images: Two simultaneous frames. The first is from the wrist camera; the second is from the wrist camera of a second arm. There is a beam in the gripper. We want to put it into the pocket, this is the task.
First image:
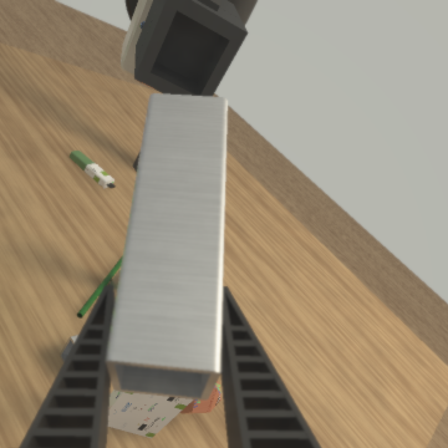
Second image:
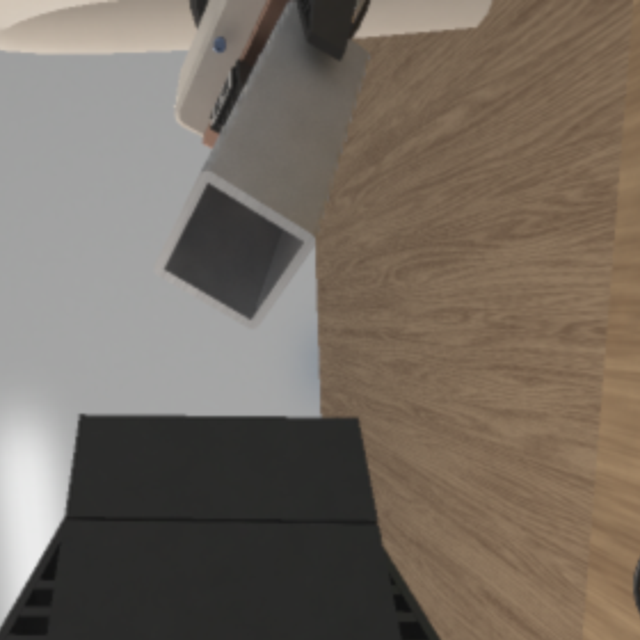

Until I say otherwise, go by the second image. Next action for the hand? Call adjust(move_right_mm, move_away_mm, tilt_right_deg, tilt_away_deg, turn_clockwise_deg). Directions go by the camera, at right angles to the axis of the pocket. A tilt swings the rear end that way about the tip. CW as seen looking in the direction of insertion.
adjust(-5.2, 4.7, -14, 0, 25)
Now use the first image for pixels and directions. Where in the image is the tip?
(185, 128)
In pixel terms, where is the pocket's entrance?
(189, 56)
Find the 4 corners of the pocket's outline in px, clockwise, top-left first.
(176, 10), (230, 40), (199, 96), (150, 72)
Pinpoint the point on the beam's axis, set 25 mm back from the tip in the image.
(181, 173)
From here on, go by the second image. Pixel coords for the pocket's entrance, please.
(213, 507)
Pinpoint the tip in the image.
(231, 256)
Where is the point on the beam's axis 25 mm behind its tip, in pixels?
(252, 203)
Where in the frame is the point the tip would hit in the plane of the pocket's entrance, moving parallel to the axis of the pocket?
(242, 488)
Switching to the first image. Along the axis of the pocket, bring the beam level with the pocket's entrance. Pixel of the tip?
(176, 61)
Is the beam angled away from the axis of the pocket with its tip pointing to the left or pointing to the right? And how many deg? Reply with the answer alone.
Right, 9°
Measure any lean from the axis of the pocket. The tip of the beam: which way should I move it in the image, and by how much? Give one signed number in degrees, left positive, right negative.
9°
